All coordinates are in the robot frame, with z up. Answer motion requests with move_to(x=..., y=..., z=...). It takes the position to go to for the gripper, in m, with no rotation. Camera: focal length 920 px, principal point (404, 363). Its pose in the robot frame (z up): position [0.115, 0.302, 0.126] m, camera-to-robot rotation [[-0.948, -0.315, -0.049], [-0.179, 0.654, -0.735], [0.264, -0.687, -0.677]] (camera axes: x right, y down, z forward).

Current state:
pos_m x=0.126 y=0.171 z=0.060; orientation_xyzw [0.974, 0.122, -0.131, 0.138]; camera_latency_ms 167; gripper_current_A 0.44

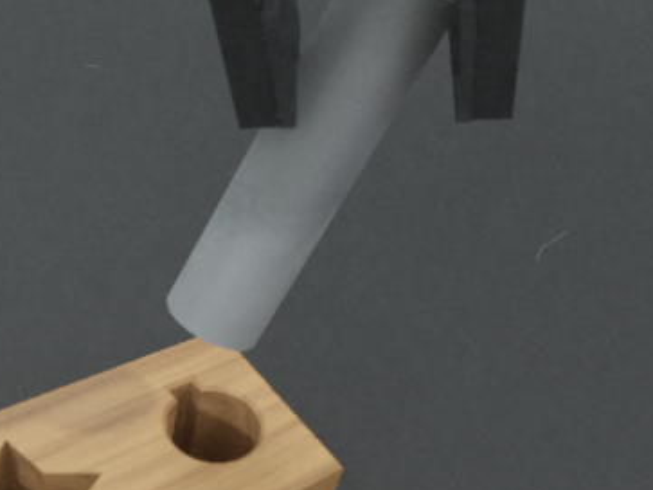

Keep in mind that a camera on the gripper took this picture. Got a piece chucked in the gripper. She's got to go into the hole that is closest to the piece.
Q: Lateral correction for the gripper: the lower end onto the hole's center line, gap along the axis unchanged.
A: move_to(x=0.122, y=0.175, z=0.060)
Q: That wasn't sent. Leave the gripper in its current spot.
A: move_to(x=0.126, y=0.171, z=0.060)
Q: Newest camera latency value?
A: 167 ms
